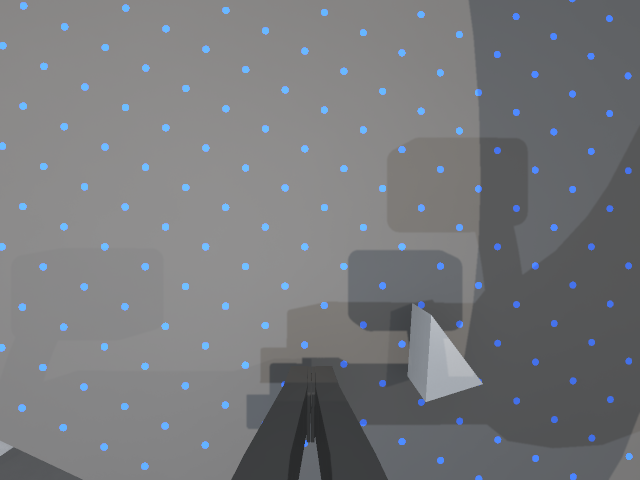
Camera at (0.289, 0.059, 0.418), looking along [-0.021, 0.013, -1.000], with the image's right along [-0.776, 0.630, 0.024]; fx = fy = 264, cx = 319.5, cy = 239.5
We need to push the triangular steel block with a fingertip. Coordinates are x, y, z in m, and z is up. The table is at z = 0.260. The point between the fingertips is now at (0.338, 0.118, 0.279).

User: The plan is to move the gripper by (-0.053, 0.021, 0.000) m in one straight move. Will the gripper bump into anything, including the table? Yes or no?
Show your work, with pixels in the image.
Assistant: Path of the gripper's tip: (311, 386) to (413, 353)
Height above the table: 0.019 m to 0.019 m
After 0.051 m, a finger hits the triangular steel block at (428, 383).
Answer: Yes
